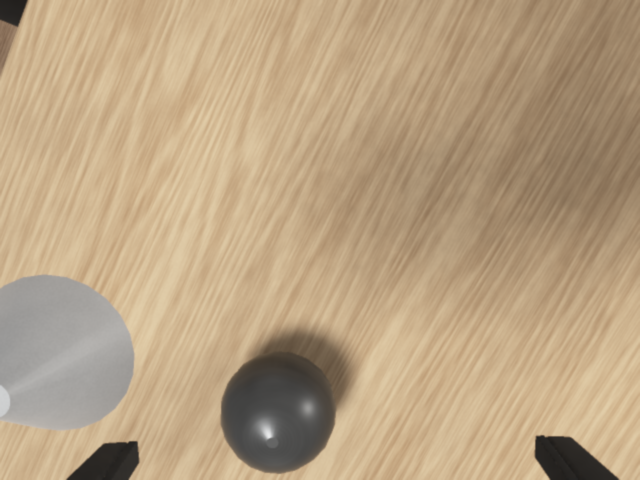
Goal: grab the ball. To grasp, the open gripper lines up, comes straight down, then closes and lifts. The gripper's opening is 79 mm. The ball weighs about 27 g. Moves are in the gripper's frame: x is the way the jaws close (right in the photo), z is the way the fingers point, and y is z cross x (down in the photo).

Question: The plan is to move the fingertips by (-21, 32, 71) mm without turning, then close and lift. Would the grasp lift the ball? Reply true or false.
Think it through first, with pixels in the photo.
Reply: Open fingertips: (161, 417) and (386, 413)
Their height above the table: 38 mm
Way in: clear.
The fingers overlap it by 5 mm from their tips.
They meet a corner or a slope.
That's too steep for friction to hold.
Answer: false

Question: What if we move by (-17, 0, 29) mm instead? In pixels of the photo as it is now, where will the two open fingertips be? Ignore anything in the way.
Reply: (113, 387) and (419, 382)
